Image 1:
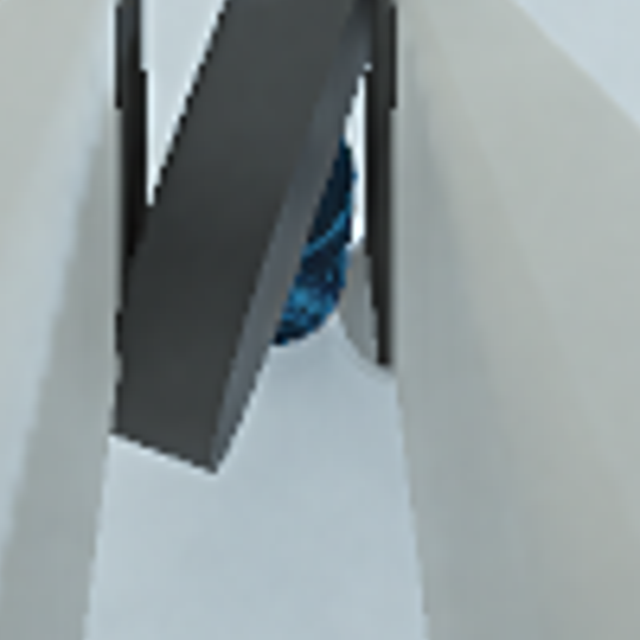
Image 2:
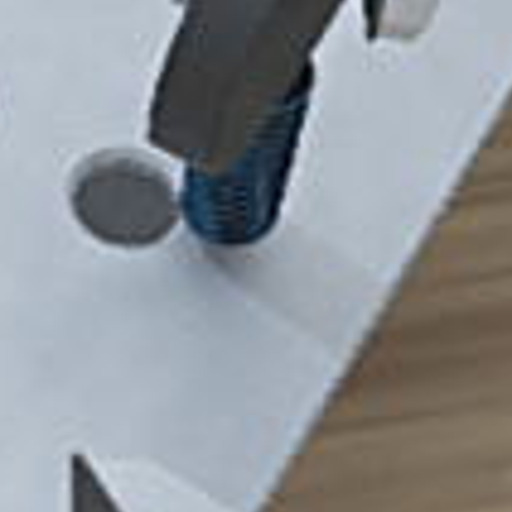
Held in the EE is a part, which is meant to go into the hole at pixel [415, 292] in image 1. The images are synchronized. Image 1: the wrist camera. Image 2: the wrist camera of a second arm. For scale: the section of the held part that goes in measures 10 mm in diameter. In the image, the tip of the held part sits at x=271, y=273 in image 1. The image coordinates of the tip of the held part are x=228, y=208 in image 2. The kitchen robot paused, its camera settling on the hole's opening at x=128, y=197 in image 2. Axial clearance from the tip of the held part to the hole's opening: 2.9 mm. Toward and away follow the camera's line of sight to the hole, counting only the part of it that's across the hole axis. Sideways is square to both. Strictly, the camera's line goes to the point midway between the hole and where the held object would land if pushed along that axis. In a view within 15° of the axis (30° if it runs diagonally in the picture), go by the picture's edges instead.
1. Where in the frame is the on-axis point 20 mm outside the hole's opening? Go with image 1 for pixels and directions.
x=416, y=214
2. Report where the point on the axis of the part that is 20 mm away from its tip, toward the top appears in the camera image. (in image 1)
x=273, y=190
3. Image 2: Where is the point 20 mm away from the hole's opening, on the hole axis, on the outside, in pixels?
x=160, y=81
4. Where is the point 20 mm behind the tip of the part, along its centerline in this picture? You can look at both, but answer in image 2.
x=256, y=88
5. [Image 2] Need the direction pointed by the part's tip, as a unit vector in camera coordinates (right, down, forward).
[0.07, 0.56, 0.82]
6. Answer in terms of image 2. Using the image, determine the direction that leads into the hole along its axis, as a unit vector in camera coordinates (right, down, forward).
[0.01, 0.55, 0.83]
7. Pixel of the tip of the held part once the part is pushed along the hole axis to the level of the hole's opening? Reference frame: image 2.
x=222, y=223
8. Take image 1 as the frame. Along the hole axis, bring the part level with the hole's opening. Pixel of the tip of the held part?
x=273, y=283
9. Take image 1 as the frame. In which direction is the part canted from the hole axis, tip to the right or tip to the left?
Left
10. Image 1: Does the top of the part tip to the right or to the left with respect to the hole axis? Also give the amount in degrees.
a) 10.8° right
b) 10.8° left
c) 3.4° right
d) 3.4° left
c
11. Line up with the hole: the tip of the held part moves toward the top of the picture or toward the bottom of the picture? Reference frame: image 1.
Down
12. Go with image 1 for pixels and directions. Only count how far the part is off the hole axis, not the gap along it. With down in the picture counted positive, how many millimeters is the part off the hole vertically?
-1 mm
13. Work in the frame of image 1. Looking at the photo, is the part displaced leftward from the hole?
Yes
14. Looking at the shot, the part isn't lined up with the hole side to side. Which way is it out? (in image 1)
Left
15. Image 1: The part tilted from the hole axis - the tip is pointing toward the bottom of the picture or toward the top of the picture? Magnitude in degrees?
Down, 0.1°
